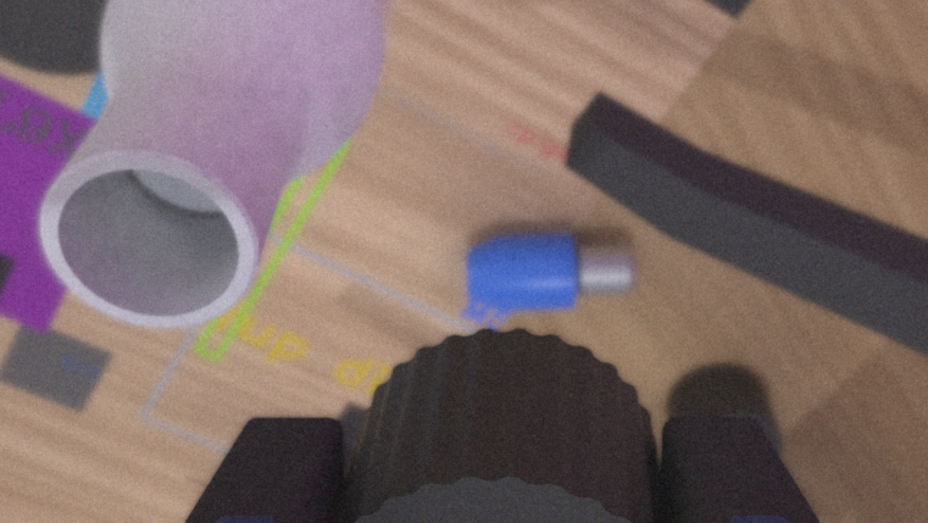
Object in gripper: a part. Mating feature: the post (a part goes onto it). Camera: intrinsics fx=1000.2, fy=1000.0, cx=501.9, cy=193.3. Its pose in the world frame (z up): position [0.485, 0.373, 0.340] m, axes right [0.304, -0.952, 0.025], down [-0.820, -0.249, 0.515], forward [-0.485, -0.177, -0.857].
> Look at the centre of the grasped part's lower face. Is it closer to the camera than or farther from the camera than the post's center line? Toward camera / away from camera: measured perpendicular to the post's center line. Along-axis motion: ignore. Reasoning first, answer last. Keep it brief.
Leading end at (507, 452), post at (149, 246)
Gap along the axis ≈ 11.2 mm
Pushed straight on, it lands at (504, 367)
Its miss has a component of 58.7 px farther from the camera
Scale that way ≈ 8.52 px/mm
Offset = 58.7 / 8.52 = 6.9 mm
=> Farther
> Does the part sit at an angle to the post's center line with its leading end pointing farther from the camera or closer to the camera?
Farther
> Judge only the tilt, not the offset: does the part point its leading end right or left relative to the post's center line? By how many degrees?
5 deg right
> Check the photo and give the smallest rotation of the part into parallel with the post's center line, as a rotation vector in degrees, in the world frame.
[5, -4, 0]
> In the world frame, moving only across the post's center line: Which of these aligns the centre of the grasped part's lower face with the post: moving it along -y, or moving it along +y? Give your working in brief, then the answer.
Move right ≈ -34.1 mm, along [0.07, -1.00, 0.00]
Move farther from the camera ≈ -6.9 mm, along [-1.00, -0.07, 0.00]
y: -34.1 × -1.0 + -6.9 × -0.07 = 34.6 mm
=> +y
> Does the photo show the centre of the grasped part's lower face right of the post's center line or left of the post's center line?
Right
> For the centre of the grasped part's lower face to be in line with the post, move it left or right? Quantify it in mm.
34.1 mm left
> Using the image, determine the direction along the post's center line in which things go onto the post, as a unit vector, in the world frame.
[0.00, 0.00, -1.00]
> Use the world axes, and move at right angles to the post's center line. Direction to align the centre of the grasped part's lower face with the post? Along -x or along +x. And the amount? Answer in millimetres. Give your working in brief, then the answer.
Move right ≈ -34.1 mm, along [0.07, -1.00, 0.00]
Move farther from the camera ≈ -6.9 mm, along [-1.00, -0.07, 0.00]
x: -34.1 × 0.07 + -6.9 × -1.0 = 4.5 mm
=> 4.5 mm +x
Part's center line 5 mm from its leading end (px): (505, 492)
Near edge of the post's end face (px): (156, 154)
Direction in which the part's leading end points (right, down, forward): [0.04, -0.44, 0.90]
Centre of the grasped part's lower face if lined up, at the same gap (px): (110, 325)
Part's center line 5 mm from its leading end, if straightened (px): (509, 496)
